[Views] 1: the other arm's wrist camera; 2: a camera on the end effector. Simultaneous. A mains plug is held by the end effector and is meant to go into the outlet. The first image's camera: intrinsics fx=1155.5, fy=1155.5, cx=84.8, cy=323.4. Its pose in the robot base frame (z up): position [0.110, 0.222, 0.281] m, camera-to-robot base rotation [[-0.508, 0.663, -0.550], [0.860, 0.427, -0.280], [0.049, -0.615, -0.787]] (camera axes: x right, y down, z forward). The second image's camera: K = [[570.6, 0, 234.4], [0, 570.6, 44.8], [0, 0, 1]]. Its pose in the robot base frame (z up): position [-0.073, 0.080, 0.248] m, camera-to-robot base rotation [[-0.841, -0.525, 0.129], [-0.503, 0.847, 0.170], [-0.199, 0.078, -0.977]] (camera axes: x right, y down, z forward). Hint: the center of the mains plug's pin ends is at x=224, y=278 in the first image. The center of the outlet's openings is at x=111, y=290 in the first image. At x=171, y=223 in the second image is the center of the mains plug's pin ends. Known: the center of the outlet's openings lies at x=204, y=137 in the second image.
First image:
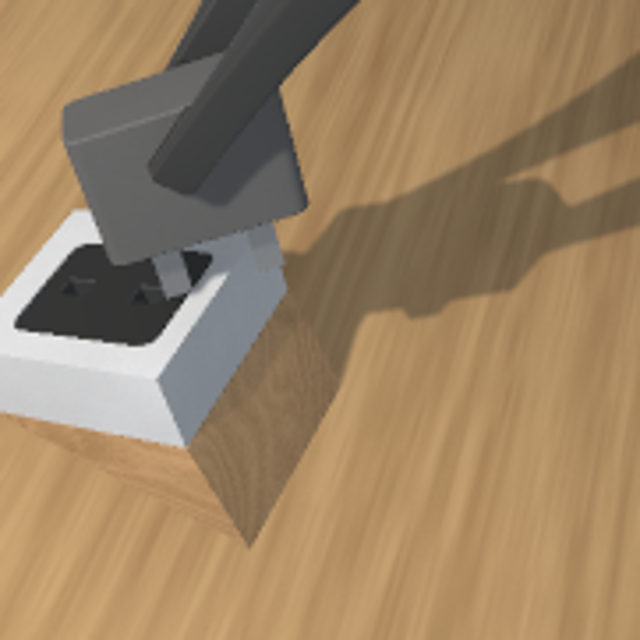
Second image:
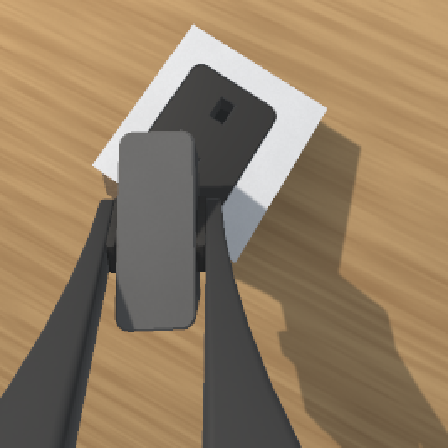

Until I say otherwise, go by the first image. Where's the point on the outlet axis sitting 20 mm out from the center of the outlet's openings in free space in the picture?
x=83, y=226
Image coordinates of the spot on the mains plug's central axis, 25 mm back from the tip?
x=196, y=191
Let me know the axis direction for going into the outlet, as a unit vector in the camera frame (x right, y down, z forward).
[0.35, 0.74, 0.58]
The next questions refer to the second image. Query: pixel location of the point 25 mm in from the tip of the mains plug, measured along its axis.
x=165, y=224
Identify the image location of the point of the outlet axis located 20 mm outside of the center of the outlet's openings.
x=205, y=126
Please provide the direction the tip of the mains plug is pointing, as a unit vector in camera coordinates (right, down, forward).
[-0.03, 0.29, 0.96]
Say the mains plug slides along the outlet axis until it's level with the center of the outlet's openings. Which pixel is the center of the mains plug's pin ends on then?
x=171, y=224
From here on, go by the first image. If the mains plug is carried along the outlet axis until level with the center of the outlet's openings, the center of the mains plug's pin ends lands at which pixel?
x=226, y=283
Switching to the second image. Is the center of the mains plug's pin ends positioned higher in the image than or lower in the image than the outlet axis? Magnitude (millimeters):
28.3 mm lower
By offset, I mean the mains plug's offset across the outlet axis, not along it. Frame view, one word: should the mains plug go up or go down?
up
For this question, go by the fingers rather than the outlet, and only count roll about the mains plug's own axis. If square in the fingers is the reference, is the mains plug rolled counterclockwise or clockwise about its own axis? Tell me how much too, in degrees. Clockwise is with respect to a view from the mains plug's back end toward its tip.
1.4° counterclockwise
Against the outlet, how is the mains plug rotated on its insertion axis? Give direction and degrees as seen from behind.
Anticlockwise 34.6°
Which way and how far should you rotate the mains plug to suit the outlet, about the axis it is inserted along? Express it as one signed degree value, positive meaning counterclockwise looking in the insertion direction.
-34.6°
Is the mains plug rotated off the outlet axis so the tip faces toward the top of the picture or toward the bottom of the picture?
up
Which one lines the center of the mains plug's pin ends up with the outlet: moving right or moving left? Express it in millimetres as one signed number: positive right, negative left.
10.3
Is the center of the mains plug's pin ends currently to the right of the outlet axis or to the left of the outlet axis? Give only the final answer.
left
